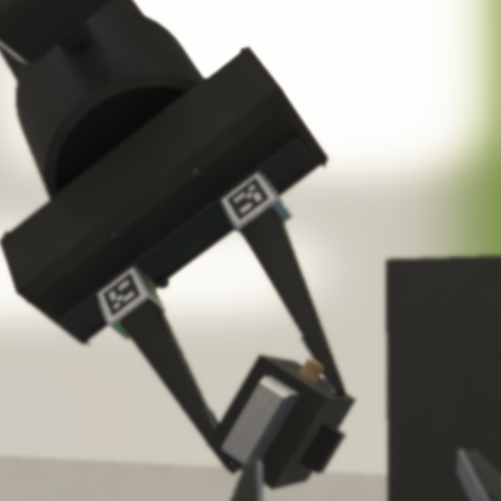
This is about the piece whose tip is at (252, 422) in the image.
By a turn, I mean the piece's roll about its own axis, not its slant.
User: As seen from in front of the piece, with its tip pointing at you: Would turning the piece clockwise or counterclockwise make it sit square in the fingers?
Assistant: clockwise
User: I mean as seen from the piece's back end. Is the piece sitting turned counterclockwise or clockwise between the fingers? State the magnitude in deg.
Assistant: 23° clockwise
